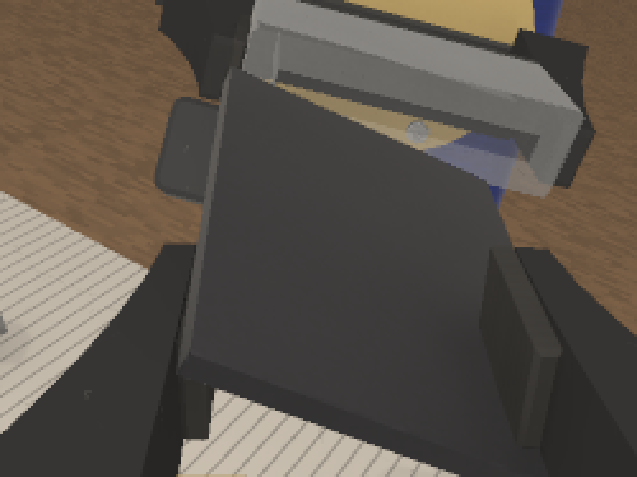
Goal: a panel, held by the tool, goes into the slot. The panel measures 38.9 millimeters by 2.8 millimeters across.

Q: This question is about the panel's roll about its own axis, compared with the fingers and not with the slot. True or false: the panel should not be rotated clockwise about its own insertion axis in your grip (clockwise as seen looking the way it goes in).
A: True

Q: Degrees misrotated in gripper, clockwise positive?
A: +25°

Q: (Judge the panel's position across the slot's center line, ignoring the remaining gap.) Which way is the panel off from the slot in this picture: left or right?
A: left

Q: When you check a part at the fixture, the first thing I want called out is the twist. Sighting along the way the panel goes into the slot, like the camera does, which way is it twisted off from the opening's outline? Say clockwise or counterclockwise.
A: clockwise

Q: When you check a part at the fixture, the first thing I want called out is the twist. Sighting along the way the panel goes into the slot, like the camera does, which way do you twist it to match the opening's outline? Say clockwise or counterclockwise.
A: counterclockwise

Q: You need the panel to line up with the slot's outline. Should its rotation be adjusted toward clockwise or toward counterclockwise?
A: It should be adjusted toward counterclockwise.

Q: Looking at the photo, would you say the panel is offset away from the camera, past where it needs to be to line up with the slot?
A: No

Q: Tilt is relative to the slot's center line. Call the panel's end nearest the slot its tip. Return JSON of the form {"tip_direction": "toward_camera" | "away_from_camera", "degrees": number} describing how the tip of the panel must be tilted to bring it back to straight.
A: {"tip_direction": "away_from_camera", "degrees": 5}

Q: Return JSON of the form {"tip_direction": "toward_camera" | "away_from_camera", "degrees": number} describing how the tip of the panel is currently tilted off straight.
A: {"tip_direction": "toward_camera", "degrees": 5}
